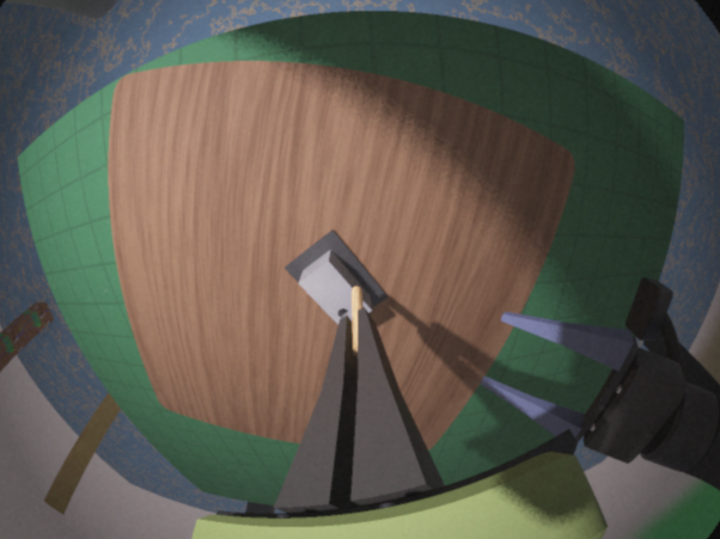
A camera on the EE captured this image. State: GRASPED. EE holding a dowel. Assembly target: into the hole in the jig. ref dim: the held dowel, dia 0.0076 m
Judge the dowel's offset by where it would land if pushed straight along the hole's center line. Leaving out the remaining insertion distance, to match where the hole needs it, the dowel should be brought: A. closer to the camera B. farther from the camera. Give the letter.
B

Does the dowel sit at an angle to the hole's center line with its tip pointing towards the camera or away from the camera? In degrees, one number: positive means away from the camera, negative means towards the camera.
0

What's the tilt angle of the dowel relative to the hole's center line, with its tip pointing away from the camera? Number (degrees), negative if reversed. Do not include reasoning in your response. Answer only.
0

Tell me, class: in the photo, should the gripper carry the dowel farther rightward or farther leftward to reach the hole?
It should carry it farther leftward.

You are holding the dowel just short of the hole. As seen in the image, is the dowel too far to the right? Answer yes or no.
Yes
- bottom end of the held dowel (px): (356, 291)
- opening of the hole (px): (343, 313)
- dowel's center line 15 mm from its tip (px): (357, 301)
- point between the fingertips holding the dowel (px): (357, 319)
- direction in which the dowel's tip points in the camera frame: [0.00, -0.44, 0.90]
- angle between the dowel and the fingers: 0°
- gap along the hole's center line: 2 mm
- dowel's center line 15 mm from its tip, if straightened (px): (357, 301)
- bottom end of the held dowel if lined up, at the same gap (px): (343, 315)
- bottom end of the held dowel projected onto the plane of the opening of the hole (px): (356, 289)
